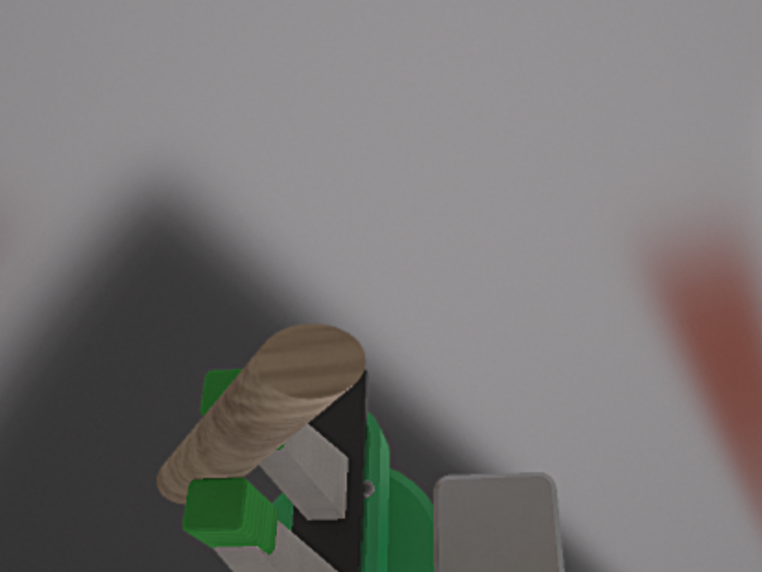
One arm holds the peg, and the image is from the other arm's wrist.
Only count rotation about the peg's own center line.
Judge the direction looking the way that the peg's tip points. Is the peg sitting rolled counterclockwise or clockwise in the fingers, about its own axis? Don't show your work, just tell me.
Clockwise
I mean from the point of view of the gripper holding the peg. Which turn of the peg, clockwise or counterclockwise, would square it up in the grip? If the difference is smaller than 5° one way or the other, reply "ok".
Counterclockwise
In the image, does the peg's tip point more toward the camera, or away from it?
Toward
